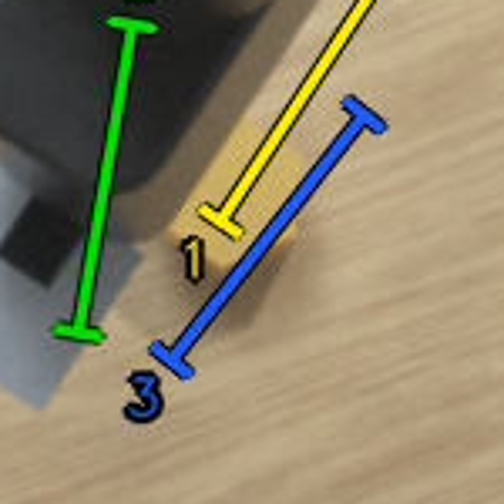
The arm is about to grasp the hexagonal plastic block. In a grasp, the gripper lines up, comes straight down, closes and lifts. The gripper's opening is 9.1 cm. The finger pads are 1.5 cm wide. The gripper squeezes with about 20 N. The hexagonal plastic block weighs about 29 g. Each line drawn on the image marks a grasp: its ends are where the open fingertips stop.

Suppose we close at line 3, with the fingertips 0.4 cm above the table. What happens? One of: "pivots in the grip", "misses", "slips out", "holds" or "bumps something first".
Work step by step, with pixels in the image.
Open fingertips: [171, 360] and [364, 115]
Way in: clear.
The fingers overlap it by 2.1 cm from their tips.
Width at the pads: 3.8 cm
Once gripped, the pads press on it head-on.
Weight: about 29 g
Center of mass: [230, 196], 1.5 cm horizontally from the middle of where it's gripped
The pads can hold that.
Answer: holds
